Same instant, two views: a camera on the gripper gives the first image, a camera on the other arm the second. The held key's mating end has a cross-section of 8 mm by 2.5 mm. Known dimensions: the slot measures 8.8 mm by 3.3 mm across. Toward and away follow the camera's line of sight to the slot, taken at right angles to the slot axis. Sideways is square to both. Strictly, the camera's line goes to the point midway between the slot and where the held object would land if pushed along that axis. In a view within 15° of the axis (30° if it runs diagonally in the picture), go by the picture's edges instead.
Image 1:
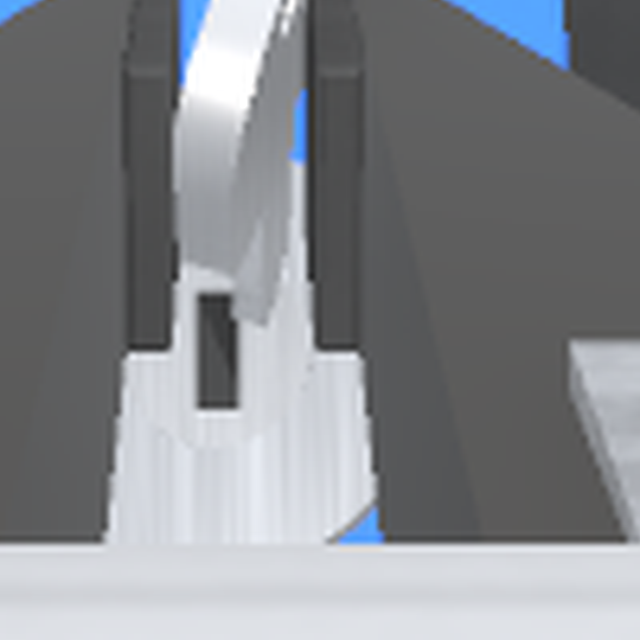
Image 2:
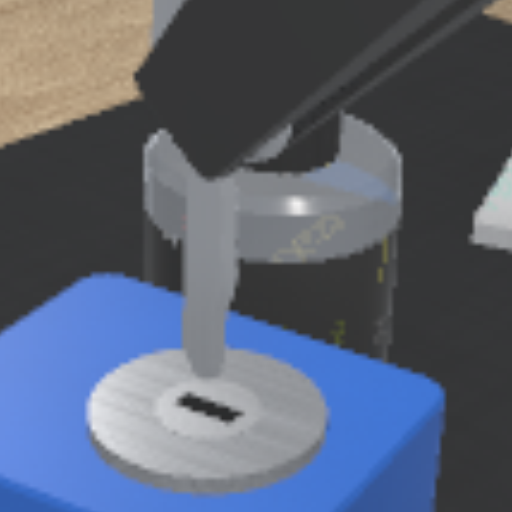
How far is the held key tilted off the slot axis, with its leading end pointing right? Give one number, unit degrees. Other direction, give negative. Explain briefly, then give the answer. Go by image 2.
Leading end at (207, 374)
20 mm back along its center line: (214, 233)
If it were straight, that would be at (208, 240)
The difference has a component of 5.0 px right
At about 7.98 px/mm, that's 5.0 / 7.98 = 0.6 mm
Its upper end leans asin(0.6 / 20) = 2° that way, so its leading end points left
So: -2
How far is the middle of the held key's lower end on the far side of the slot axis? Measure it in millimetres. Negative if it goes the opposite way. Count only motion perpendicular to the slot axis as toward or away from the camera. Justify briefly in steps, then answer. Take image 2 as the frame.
Image 2: leading end at (207, 374), slot at (208, 408)
Image 1: leading end at (255, 307), slot at (217, 350)
Let g be the gap along the axis, d the offset away from image 2's camera, and s the offset to the right in image 2
s ≈ -0.2 mm
In image 2 it looks 4.4 mm out along the axis: 0.83 g + 0.55 d = 4.4
In image 1 it looks 3.8 mm across the axis (right is positive): 0.99 d + 0.14 s = 3.8
Solving: g = 2.7 mm, d = 3.9 mm
So: +3.9
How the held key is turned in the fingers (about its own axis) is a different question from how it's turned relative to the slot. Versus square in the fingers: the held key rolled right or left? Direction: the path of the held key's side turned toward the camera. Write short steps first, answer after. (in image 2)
Across its leading end, its midline runs from (200, 377) to (214, 372)
Square in the fingers, that would run from (202, 378) to (212, 371)
So it's rolled about 17° left
So: Left
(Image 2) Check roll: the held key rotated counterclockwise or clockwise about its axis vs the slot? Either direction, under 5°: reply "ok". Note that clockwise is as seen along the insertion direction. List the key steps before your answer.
Across its leading end, its midline runs from (200, 377) to (214, 372)
Matched to the slot, that would run from (202, 378) to (212, 371)
So it's rolled about 17° clockwise
So: Clockwise
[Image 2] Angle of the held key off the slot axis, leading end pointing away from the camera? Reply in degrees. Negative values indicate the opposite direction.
-7
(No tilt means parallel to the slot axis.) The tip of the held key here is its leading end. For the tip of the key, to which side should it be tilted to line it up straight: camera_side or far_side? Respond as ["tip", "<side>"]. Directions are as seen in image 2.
["tip", "far_side"]
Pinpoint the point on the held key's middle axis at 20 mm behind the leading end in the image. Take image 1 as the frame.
(257, 201)
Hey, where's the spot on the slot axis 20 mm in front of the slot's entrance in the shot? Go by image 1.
(178, 262)
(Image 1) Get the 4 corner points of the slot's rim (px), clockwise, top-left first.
(196, 292), (239, 291), (239, 409), (194, 411)
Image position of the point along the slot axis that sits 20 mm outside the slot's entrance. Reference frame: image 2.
(209, 274)
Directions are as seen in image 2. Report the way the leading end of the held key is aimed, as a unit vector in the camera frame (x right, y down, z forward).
[-0.11, 0.89, 0.45]
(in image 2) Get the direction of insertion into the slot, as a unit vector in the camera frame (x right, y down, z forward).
[-0.09, 0.83, 0.56]
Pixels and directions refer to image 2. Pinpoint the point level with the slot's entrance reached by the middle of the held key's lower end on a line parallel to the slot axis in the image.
(207, 392)
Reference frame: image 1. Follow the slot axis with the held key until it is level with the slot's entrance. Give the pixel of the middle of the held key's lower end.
(260, 319)
